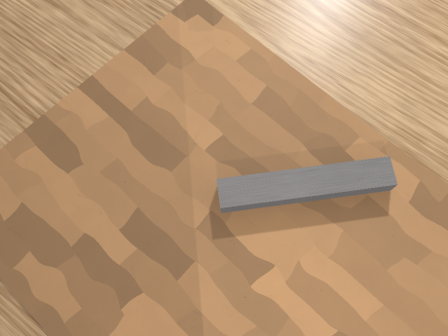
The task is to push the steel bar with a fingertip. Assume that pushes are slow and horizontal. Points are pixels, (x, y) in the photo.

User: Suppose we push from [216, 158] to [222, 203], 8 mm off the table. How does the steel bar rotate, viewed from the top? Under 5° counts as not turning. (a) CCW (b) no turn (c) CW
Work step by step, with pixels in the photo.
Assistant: In the photo, it goes mostly down.
The center of mass is at [305, 184].
The push's line passes left of the center of mass.
Pushing down, left of the center of mass, turns it counterclockwise.
Answer: a
